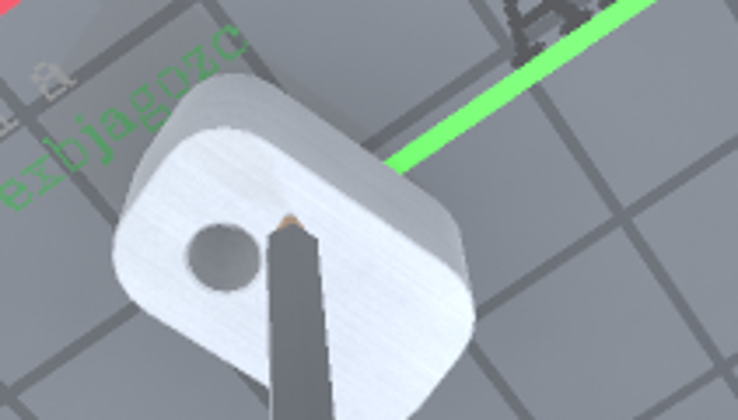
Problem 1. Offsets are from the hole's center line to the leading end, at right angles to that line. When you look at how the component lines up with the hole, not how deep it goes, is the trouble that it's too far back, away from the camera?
No
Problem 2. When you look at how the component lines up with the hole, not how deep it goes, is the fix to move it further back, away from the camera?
Yes
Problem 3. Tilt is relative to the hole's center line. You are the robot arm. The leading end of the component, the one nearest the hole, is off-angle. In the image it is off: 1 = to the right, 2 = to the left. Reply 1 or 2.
2
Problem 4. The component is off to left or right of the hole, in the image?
Right
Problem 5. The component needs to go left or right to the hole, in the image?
Left
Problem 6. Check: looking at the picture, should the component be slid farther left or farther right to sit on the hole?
Farther left
